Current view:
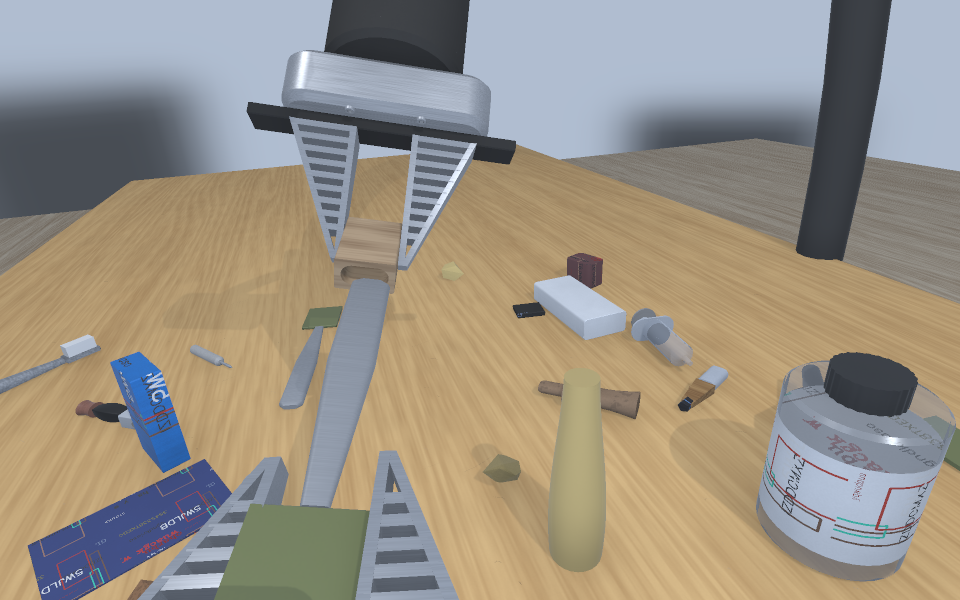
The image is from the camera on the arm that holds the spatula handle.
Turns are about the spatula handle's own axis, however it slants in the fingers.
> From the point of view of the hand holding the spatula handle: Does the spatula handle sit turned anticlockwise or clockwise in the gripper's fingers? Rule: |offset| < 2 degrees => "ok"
Clockwise
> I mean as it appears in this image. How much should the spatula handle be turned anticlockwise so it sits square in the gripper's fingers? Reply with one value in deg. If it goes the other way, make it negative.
12
